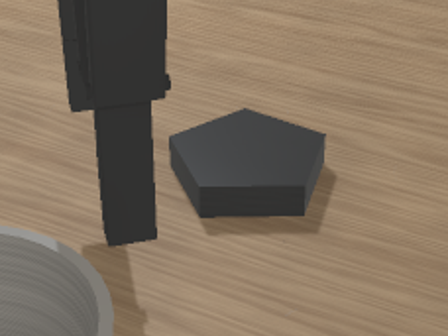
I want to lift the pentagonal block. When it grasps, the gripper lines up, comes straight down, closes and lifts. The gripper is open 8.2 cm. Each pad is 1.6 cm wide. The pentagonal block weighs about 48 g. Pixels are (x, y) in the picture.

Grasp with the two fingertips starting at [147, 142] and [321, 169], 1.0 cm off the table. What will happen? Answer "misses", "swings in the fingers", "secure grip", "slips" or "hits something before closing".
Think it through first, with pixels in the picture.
Way in: clear.
The fingers overlap it by 0.5 cm from their tips.
Width at the pads: 6.8 cm
Once gripped, the pads press on it head-on.
Weight: about 48 g
Center of mass: [248, 163], 0.3 cm horizontally from the middle of where it's gripped
The pads can hold that.
Answer: secure grip
